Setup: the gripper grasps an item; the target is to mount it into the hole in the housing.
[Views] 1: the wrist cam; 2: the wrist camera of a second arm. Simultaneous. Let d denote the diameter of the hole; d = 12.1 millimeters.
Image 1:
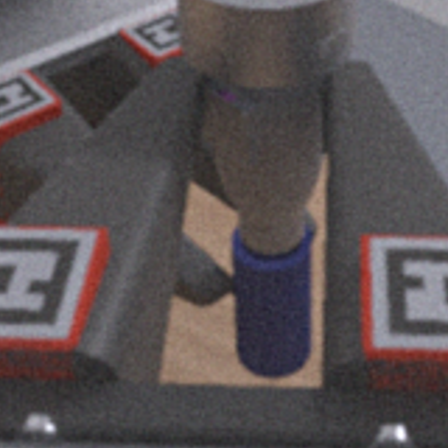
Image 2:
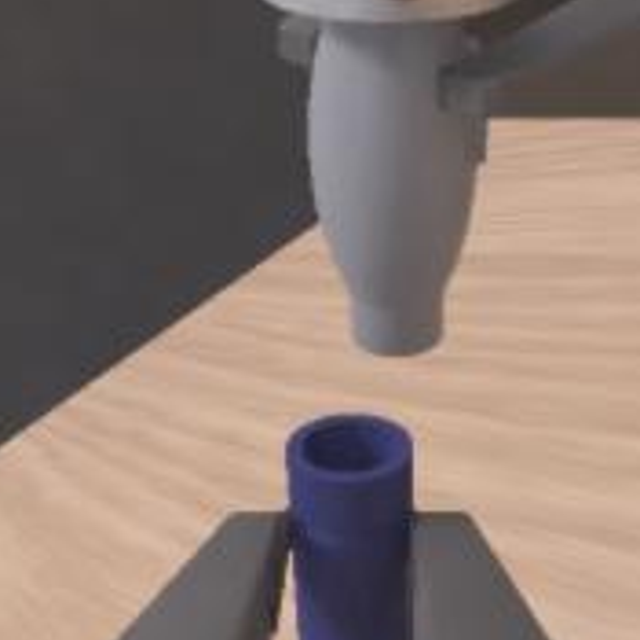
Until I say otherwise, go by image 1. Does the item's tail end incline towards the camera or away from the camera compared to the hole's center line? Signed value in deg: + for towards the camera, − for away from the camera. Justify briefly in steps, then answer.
If it were straight, the item would be seen about 46° from end-on
It's seen about 46° from end-on
Its tail end leans 46 - 46 = 0°
Answer: 0
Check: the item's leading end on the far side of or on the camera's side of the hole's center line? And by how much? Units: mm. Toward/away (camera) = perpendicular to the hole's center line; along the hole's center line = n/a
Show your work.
Image 1: tip at [271, 230], hole at [271, 239]
Image 2: tip at [397, 335], hole at [349, 446]
Let g be the gap along the axis, d the offset away from image 1's camera, and s the offset to the right in image 1
s ≈ 0.0 mm
In image 1 it looks 1.6 mm out along the axis: 0.72 g + 0.7 d = 1.6
In image 2 it looks 13.5 mm out along the axis: 0.85 g - 0.39 d + 0.36 s = 13.5
Solving: g = 11.5 mm, d = -9.5 mm
Answer: 9.5 mm to the camera's side
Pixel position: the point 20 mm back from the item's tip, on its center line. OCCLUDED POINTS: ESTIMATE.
[270, 144]
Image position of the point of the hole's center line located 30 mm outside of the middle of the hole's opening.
[269, 117]
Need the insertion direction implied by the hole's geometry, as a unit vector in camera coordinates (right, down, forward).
[-0.01, 0.84, 0.54]
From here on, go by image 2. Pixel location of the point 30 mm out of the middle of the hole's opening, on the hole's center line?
[341, 219]
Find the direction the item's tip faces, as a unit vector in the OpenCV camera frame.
[0.00, 0.85, 0.53]
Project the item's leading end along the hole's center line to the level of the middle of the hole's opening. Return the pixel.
[398, 415]
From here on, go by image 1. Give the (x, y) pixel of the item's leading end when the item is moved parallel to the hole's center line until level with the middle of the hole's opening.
[272, 276]
